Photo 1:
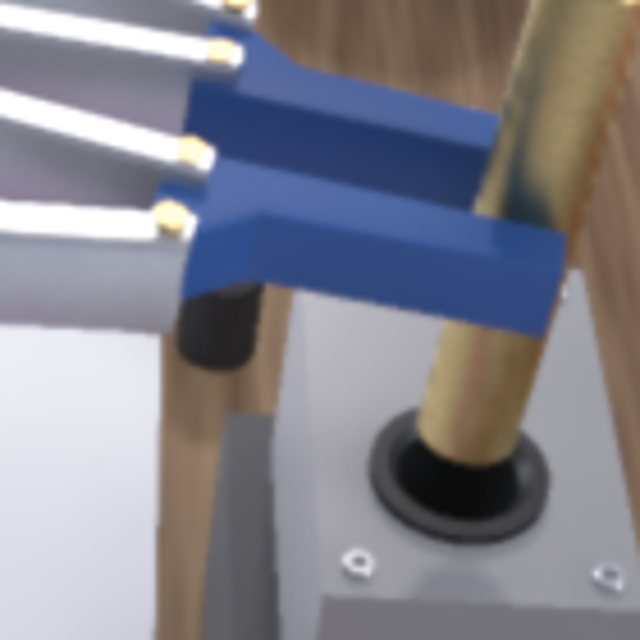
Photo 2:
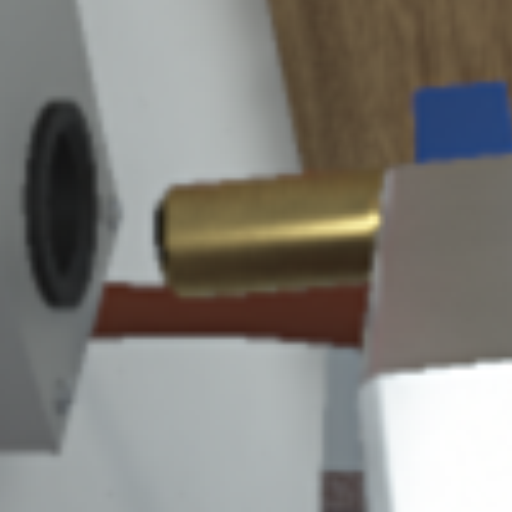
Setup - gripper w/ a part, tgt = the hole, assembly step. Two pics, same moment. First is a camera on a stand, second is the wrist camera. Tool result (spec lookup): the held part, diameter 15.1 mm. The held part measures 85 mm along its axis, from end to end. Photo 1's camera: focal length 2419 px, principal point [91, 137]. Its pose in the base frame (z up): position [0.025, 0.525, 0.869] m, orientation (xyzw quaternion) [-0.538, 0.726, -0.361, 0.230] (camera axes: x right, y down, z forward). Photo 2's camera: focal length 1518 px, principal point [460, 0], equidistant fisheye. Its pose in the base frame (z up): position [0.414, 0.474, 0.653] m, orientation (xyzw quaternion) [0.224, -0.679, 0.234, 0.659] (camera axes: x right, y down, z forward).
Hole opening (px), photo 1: [460, 468]
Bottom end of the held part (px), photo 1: [463, 437]
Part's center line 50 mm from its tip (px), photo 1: [541, 173]
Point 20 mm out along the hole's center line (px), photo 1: [480, 376]
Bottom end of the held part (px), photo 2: [163, 242]
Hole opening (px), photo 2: [71, 204]
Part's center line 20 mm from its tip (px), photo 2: [313, 229]
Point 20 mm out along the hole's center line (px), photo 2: [219, 204]
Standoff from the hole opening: 12.0 mm
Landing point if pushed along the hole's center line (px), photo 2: [76, 242]
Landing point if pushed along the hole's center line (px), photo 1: [451, 492]

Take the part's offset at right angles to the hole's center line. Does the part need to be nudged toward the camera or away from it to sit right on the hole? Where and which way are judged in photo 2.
Toward it

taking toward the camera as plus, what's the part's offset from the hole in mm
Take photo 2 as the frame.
-2.0 mm

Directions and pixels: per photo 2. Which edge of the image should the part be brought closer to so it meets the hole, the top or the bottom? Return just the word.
top

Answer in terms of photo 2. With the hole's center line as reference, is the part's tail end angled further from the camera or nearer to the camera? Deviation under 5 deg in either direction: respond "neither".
neither

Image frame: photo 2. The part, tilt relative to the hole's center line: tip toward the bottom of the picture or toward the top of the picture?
Down

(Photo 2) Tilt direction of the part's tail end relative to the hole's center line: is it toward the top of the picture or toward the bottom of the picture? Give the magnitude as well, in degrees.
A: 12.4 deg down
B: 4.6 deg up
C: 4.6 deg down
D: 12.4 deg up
B

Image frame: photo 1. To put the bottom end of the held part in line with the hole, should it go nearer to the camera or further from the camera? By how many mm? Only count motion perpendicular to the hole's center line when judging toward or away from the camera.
Further, 5.4 mm

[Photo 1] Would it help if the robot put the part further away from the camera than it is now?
Yes
